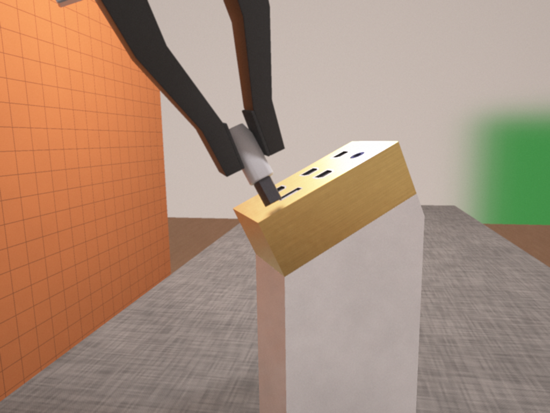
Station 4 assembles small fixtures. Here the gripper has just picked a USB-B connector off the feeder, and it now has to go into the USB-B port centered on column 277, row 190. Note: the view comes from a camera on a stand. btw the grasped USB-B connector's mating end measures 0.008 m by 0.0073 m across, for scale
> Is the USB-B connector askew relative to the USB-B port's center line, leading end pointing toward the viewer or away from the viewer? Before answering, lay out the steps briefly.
If it were straight, the USB-B connector would be seen about 73° from end-on
It's seen about 92° from end-on
Its back end leans 92 - 73 = 19° away from the viewer, so its leading end points toward the viewer
So: Toward
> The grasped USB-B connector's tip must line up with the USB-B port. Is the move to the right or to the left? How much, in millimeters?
3.9 mm right
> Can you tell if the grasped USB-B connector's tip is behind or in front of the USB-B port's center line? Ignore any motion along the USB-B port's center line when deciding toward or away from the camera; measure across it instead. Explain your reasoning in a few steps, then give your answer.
Leading end at (274, 202), USB-B port at (277, 190)
Gap along the axis ≈ 3.0 mm
Pushed straight in, it lands at (276, 207)
Its miss has a component of 15.6 px toward the viewer
Scale that way ≈ 0.56 px/mm
Offset = 15.6 / 0.56 = 27.9 mm
So: In front
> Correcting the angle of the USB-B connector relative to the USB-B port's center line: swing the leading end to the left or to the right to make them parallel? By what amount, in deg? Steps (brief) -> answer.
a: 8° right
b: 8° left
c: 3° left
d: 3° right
Leading end at (274, 202)
30 mm back along its center line: (243, 145)
If it were straight, that would be at (246, 143)
The difference has a component of 3.7 px to the left
At about 2.2 px/mm, that's 3.7 / 2.2 = 1.7 mm
Its back end leans asin(1.7 / 30) = 3° that way, so its leading end points to the right
So: c
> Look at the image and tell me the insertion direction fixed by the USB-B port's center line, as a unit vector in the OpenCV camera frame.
[0.41, 0.86, 0.30]
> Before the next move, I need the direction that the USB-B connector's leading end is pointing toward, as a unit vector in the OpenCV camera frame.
[0.47, 0.88, -0.02]
